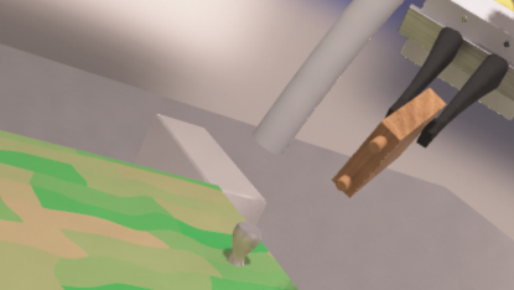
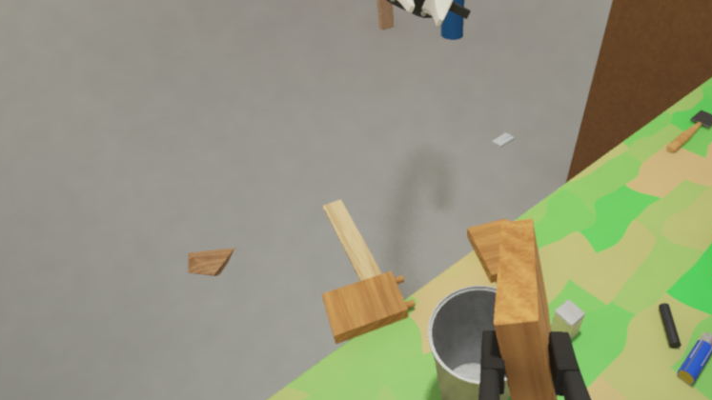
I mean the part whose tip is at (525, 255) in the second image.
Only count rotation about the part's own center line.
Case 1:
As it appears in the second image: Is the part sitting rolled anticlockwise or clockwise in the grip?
Anticlockwise

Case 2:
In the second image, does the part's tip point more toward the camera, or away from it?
Away

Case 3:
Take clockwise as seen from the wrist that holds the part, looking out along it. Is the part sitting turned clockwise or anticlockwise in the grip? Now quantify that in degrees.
Anticlockwise, 12°

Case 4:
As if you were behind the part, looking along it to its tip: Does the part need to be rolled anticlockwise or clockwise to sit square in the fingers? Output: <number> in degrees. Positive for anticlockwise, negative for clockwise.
-12
